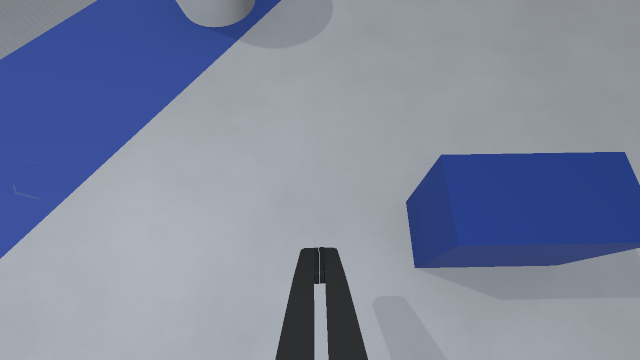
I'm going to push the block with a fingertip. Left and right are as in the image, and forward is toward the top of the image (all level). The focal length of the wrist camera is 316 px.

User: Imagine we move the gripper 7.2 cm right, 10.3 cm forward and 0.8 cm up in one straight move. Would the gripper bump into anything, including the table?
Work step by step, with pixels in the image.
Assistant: Path of the gripper's tip: [319, 252] to [461, 42]
Height above the table: 5.3 cm to 6.2 cm
Nothing is in the way.
Answer: No

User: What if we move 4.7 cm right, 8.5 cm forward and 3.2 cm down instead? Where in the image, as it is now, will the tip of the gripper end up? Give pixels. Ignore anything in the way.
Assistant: [398, 119]

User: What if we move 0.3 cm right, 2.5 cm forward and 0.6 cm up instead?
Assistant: [325, 189]

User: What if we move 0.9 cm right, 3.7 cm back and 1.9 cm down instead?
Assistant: [340, 353]

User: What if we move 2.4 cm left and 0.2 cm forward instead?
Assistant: [259, 247]

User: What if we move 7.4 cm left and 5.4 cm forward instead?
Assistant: [159, 136]
